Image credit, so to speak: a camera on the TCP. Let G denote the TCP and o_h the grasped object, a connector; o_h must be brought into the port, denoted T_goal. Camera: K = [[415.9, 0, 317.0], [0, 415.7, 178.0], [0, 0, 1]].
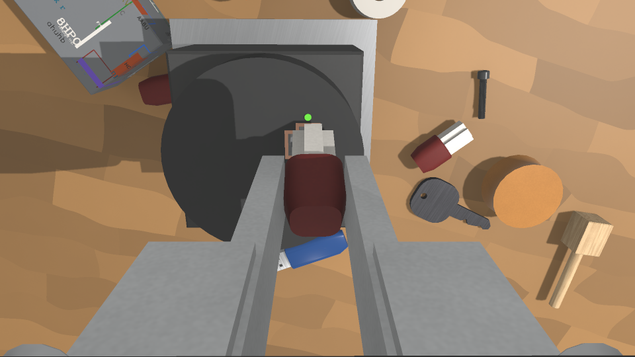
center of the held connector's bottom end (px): [312, 139]
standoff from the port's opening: 2 mm
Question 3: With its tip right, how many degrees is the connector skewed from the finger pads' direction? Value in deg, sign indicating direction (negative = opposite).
-1
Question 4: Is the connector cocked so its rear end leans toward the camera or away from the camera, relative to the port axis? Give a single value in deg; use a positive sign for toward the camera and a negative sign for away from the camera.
-20
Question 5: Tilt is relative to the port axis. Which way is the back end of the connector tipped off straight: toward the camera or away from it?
The back end is tipped away from the camera.
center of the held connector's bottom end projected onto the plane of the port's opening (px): [312, 137]
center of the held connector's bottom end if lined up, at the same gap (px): [308, 146]
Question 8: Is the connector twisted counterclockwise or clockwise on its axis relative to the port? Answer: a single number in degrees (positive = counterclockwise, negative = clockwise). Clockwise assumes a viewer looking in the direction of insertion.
0
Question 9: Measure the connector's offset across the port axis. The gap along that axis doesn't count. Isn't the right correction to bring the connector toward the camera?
No
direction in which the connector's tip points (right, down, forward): [-0.03, -0.65, 0.76]
